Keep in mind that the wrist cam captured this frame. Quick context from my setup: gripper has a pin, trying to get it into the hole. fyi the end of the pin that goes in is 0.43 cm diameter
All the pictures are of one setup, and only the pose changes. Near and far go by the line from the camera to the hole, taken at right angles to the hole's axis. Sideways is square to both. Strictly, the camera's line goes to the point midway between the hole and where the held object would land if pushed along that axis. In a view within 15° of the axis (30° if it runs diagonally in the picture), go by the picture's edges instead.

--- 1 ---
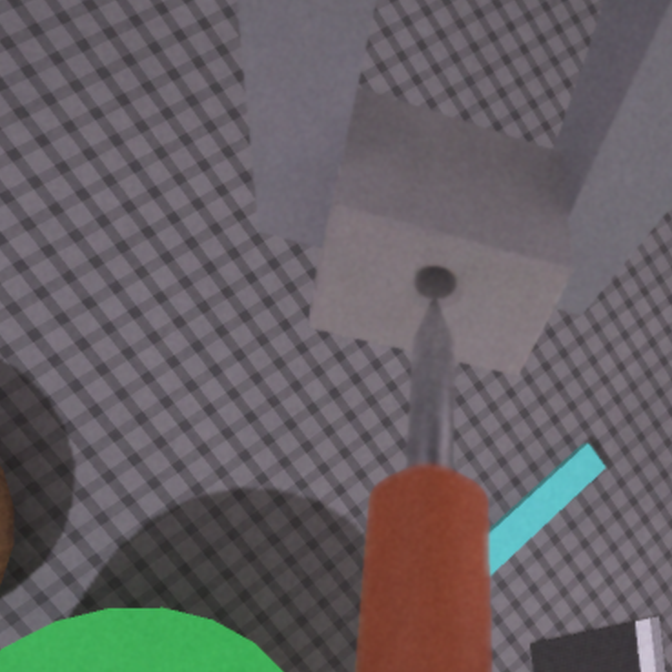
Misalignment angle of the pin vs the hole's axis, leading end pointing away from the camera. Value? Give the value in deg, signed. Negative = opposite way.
0
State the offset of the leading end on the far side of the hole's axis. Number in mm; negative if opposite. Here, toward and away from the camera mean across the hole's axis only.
0.0
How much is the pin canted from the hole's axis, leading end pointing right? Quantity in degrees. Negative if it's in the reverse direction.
0

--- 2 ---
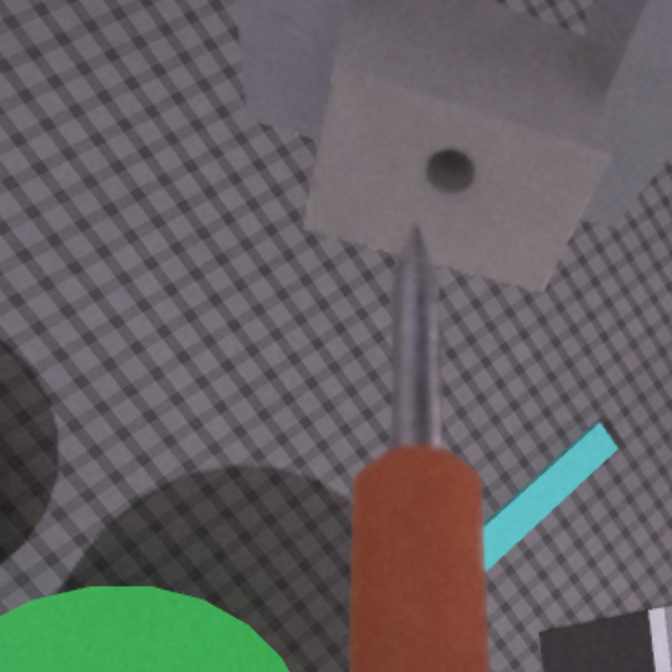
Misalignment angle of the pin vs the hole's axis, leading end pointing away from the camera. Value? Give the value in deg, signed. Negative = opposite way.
-14
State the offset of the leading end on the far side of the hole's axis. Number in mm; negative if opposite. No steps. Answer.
+3.5
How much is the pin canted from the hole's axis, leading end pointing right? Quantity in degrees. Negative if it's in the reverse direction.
-3

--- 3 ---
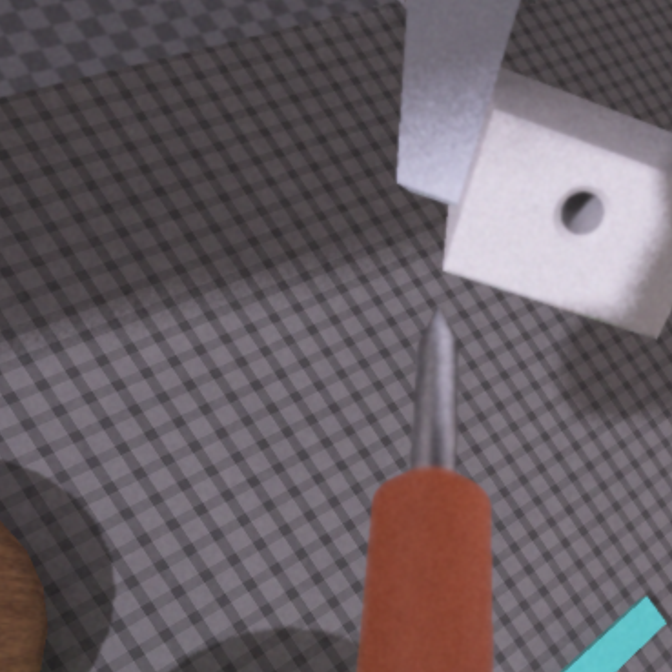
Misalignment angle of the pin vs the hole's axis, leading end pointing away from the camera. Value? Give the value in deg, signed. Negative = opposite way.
-16
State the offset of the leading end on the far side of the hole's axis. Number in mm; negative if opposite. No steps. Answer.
+8.0
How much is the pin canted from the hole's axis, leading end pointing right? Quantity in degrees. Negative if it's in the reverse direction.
+1

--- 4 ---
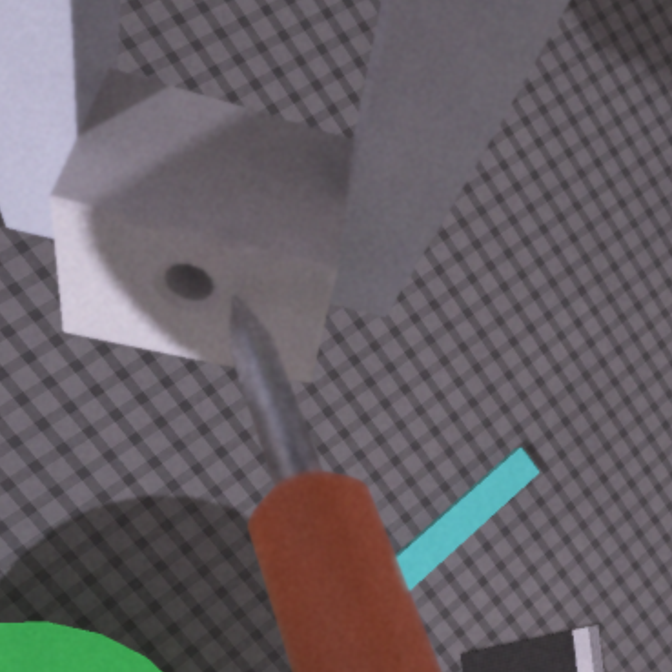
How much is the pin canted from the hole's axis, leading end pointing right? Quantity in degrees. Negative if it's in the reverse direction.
-22
